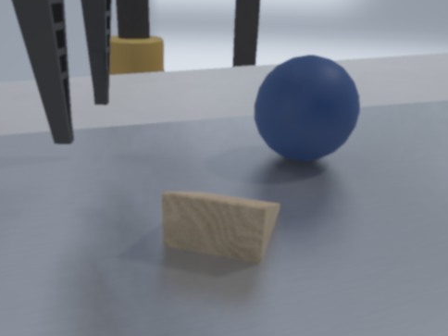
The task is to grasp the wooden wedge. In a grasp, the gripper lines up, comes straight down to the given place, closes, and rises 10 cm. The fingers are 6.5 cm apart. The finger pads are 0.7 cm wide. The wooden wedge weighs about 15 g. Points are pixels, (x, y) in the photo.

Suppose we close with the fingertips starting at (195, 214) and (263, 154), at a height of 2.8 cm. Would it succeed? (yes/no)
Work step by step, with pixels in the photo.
Way in: clear.
Between the pads: nothing. They close 0.5 cm short of it.
Answer: no
